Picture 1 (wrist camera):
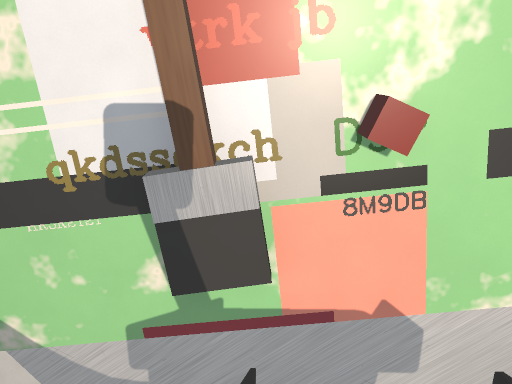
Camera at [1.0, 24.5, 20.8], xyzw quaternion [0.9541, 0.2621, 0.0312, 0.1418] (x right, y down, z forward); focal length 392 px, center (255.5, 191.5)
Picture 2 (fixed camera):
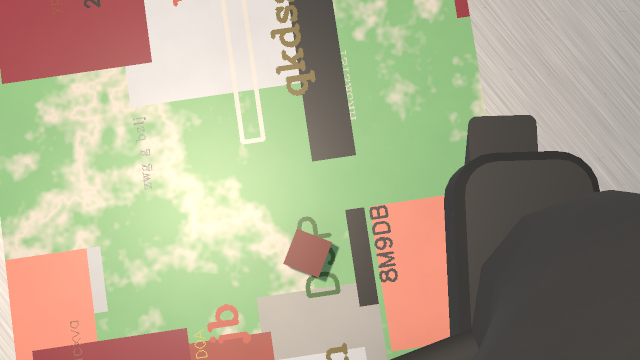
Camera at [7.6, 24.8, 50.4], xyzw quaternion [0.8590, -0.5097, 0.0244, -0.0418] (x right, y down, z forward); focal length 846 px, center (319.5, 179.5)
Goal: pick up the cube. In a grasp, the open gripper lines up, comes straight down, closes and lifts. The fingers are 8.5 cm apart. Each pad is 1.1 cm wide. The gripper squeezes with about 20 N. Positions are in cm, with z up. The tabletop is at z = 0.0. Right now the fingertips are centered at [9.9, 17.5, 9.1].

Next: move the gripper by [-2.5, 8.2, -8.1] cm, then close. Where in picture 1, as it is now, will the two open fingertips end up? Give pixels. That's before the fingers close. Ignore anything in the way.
[298, 120] and [470, 121]

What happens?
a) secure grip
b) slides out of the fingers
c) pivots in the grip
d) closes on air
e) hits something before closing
a

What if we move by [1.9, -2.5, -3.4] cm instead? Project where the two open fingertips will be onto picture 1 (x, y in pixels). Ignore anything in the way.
[265, 379] and [447, 381]
